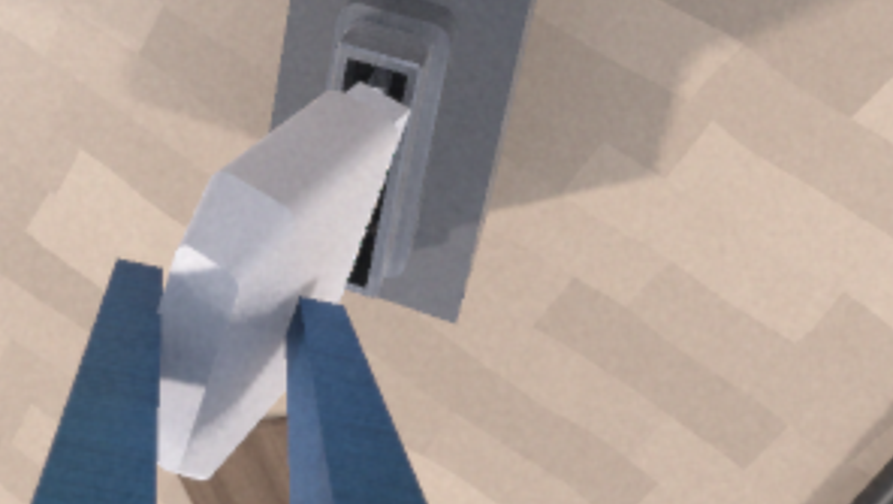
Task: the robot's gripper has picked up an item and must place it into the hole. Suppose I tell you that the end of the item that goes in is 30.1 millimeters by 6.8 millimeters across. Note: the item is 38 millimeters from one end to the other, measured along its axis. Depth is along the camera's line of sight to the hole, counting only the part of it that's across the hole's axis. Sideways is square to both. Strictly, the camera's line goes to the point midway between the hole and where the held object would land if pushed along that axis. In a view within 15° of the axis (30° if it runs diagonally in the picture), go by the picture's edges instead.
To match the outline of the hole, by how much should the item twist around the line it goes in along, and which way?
Anticlockwise, 7°.
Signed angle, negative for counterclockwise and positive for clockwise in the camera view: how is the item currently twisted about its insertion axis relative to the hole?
7°
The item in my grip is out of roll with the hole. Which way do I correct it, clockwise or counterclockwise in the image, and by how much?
Counterclockwise, by 7°.
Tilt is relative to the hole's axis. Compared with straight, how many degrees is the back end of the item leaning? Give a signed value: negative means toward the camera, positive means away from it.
-2°
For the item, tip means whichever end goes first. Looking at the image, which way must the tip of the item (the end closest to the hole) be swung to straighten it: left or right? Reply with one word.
left
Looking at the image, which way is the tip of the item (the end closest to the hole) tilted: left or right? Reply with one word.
right
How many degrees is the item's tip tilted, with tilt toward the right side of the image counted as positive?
12°
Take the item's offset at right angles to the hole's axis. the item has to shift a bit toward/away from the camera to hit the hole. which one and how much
toward, 1 mm
